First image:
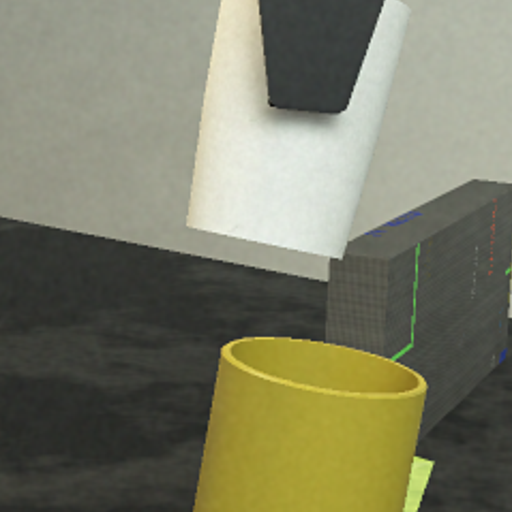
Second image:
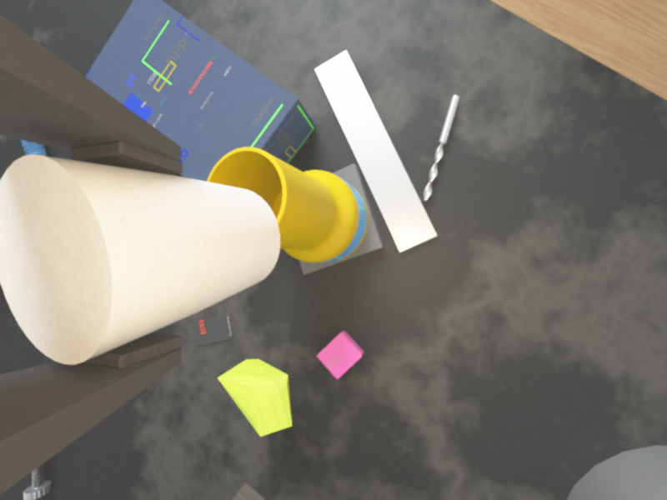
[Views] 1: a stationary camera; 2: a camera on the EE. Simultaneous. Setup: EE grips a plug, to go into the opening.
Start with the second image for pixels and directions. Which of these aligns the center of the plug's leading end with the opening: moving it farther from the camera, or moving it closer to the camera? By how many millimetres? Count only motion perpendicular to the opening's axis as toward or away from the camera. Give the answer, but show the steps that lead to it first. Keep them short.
The second image: leading end at [239, 237], opening at [242, 196]
The first image: leading end at [264, 242], opening at [324, 365]
Let g be the gap along the axis, d the offset away from the second image's camera, and s the offset downward in the second image
s ≈ 13.0 mm
In the second image it looks -1.9 mm out along the axis: 0.62 g + 0.78 d - 0.07 s = -1.9
In the first image it looks 19.3 mm out along the axis: 0.97 g + 0.23 s = 19.3
Solving: g = 16.8 mm, d = -14.6 mm
Final answer: 14.6 mm farther

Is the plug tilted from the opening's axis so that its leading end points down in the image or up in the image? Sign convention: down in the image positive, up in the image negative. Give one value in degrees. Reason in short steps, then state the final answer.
Leading end at [239, 237]
30 mm back along its center line: [140, 251]
If it were straight, that would be at [144, 229]
The difference has a component of 22.1 px down in the image
At about 4.88 px/mm, that's 22.1 / 4.88 = 4.5 mm
Its back end leans asin(4.5 / 30) = 9° that way, so its leading end points up in the image
Final answer: -9

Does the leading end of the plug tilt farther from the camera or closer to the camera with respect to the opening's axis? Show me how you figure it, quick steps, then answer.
Leading end at [239, 237]
30 mm back along its center line: [140, 251]
If it were straight, that would be at [144, 229]
The difference has a component of 2.9 px farther from the camera
At about 3.55 px/mm, that's 2.9 / 3.55 = 0.8 mm
Its back end leans asin(0.8 / 30) = 2° that way, so its leading end points closer to the camera
Final answer: closer

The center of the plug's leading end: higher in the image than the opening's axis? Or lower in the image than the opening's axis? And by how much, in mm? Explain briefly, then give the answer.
Leading end at [239, 237], opening at [242, 196]
Gap along the axis ≈ 16.8 mm
Pushed straight in, it lands at [270, 240]
Its miss has a component of 37.5 px down in the image
Scale that way ≈ 2.89 px/mm
Offset = 37.5 / 2.89 = 13.0 mm
Final answer: 13.0 mm lower

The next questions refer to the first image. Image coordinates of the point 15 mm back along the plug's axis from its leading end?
[282, 160]

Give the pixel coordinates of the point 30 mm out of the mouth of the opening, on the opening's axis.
[356, 192]

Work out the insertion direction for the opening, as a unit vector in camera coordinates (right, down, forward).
[-0.18, 0.98, 0.09]

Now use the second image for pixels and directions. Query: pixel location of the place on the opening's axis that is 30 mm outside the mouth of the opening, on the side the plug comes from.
[171, 177]

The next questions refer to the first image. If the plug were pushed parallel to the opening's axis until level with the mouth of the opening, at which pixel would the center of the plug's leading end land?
[248, 334]

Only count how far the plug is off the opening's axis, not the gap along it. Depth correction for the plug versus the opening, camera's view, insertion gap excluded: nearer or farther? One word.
nearer

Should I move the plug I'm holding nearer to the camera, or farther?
I should move it nearer.
